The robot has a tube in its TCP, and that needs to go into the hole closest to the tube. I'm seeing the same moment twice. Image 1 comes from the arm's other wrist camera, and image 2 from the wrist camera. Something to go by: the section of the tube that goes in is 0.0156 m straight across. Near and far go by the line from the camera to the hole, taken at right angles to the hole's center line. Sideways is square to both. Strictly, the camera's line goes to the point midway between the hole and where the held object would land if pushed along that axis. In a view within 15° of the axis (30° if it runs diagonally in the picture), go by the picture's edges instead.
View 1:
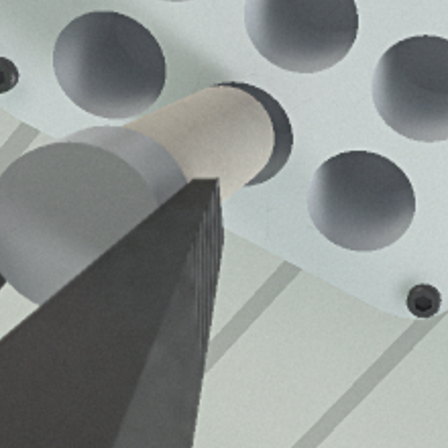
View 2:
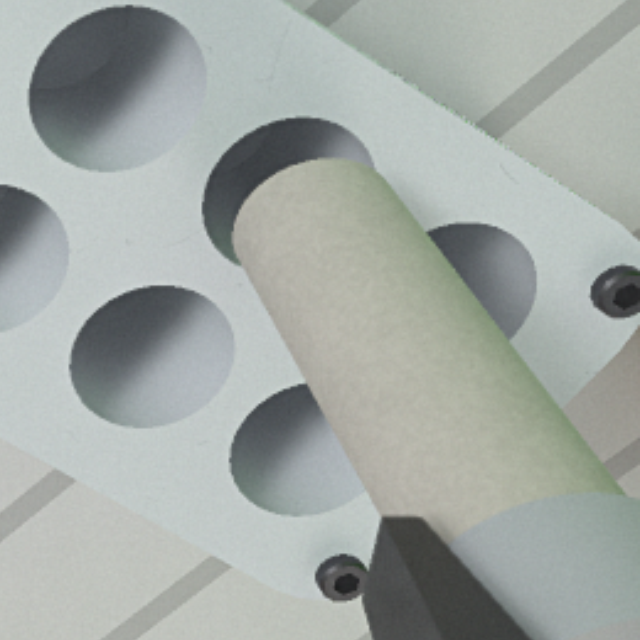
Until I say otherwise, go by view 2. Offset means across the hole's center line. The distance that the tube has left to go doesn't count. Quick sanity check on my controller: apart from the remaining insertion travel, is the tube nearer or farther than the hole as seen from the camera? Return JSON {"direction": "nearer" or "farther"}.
{"direction": "farther"}

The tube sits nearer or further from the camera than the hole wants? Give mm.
Further, 1.5 mm.

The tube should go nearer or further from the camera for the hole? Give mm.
Nearer, 1.5 mm.

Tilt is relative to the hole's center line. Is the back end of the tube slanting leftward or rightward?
It slants leftward.

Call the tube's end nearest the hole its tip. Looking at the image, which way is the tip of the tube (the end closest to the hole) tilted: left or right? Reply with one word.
right

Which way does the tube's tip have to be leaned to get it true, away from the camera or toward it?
Away
